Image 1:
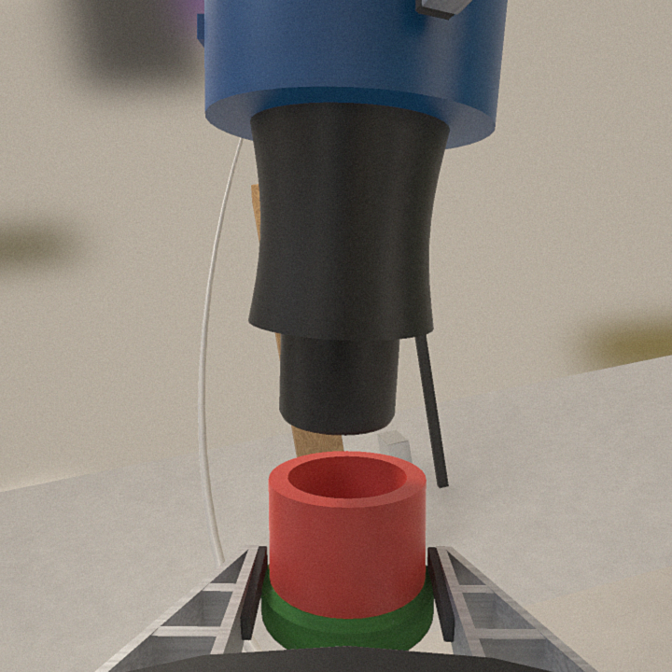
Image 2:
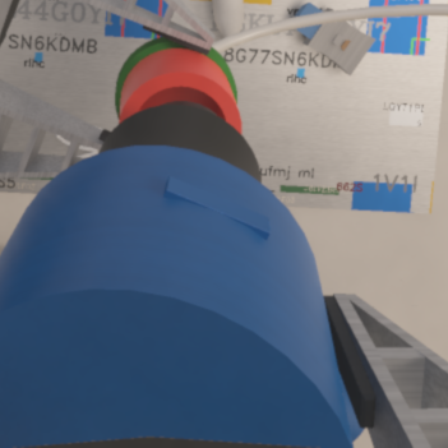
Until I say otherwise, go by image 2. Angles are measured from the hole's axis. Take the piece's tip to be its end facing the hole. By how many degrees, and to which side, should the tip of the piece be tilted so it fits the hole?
7° to the left
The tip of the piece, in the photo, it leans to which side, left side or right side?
right
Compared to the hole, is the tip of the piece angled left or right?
Right.
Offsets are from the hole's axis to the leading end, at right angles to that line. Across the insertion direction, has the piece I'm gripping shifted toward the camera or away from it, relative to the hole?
It has shifted toward the camera.
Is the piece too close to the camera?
Yes.
